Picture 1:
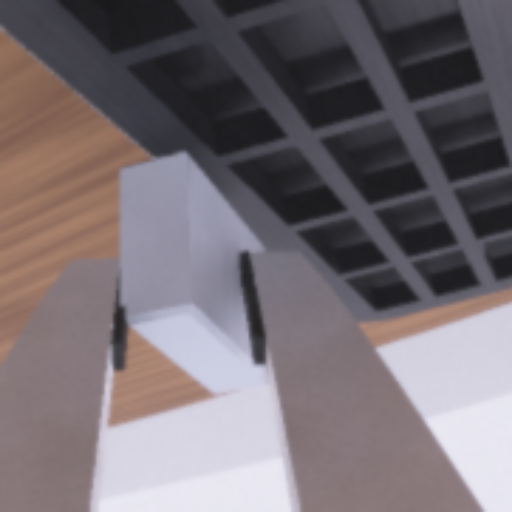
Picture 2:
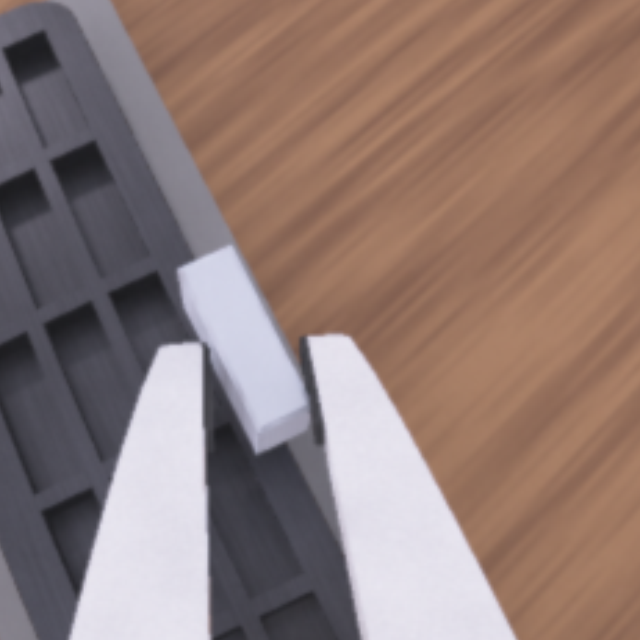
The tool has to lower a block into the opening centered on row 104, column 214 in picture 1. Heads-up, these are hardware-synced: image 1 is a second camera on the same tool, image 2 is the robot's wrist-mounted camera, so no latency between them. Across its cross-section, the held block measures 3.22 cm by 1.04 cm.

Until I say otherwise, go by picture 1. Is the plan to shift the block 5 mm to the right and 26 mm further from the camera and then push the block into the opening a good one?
Not yet. That move goes the wrong way. Tilt the block's tail end 4.6° to the right and 8.7° further from the camera, pivoting on its leading end. Shift the block 5 mm to the right and 26 mm nearer to the camera. Then push it straight in.
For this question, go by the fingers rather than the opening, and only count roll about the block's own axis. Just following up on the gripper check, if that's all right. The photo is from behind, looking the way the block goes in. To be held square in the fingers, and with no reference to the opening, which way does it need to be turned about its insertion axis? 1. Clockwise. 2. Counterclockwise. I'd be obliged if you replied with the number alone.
1
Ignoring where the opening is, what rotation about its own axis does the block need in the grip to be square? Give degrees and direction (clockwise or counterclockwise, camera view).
22.4° clockwise
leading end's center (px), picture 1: [196, 205]
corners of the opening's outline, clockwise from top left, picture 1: [124, 66], [209, 40], [289, 137], [217, 157]
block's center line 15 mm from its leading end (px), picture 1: [200, 294]
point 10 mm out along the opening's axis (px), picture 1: [224, 173]
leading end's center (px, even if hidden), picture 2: [244, 368]
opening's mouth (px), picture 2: [239, 508]
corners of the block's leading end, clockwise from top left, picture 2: [190, 309], [230, 291], [299, 429], [259, 448]
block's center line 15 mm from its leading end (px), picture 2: [244, 350]
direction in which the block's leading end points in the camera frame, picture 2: [-0.08, 0.17, 0.98]
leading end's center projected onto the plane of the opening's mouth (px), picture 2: [246, 375]
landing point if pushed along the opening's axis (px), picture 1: [193, 184]
